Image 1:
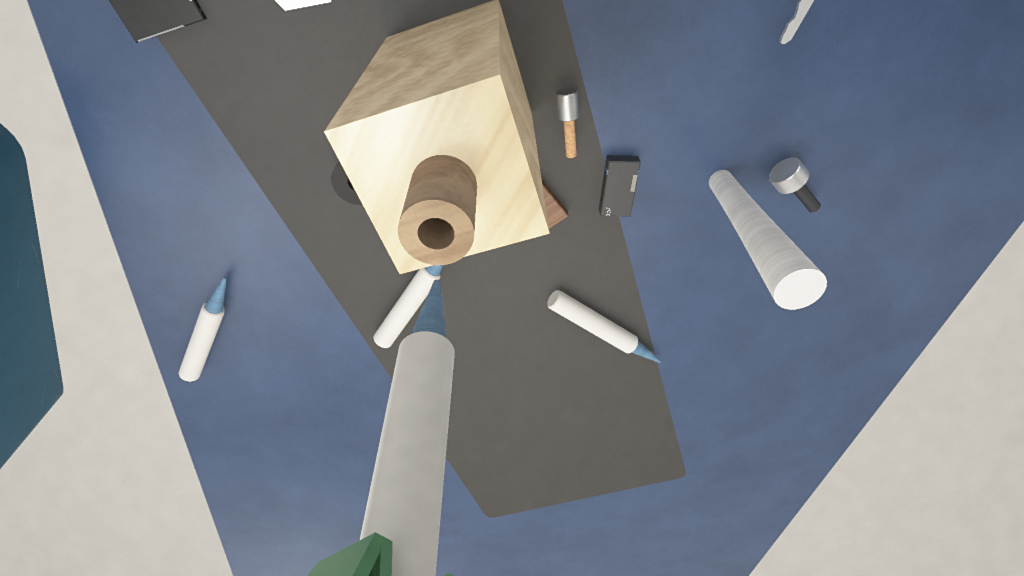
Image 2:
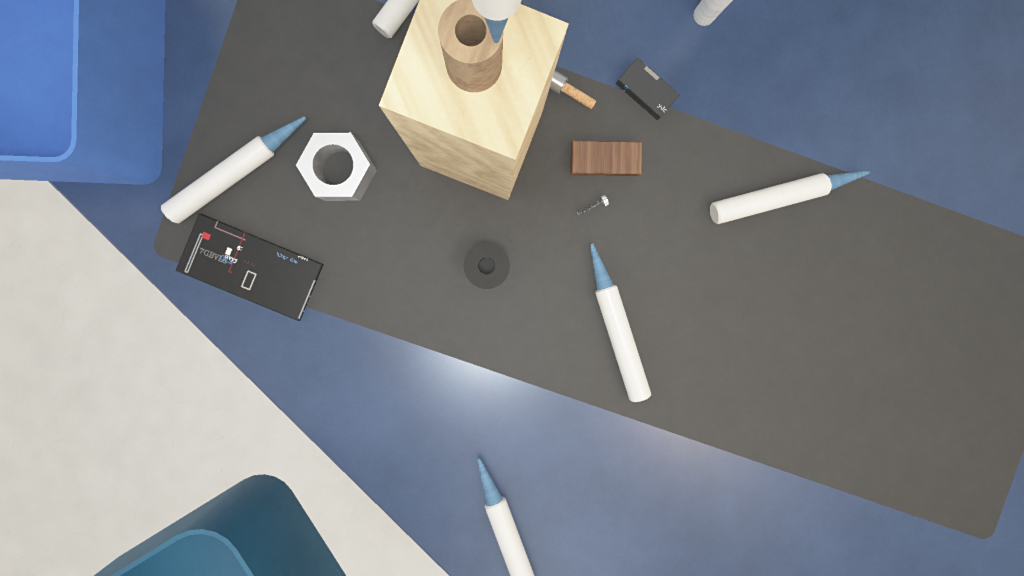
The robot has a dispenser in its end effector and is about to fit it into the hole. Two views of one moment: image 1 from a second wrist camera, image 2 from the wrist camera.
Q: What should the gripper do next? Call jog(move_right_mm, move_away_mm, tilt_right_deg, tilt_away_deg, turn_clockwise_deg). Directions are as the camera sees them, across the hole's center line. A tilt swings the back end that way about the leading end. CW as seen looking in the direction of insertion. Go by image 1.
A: jog(-2.4, -11.2, 0, 0, 0)
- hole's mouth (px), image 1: (436, 233)
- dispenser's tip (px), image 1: (436, 282)
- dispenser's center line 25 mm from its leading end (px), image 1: (428, 338)
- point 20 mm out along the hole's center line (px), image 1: (429, 272)
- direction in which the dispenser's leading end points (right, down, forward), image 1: [-0.02, -0.60, 0.80]
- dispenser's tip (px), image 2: (496, 40)
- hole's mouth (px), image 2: (470, 30)
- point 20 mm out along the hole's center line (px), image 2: (467, 3)
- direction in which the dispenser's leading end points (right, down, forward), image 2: [-0.03, -0.02, 1.00]
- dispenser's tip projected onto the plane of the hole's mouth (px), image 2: (496, 50)
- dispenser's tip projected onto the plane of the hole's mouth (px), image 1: (439, 265)
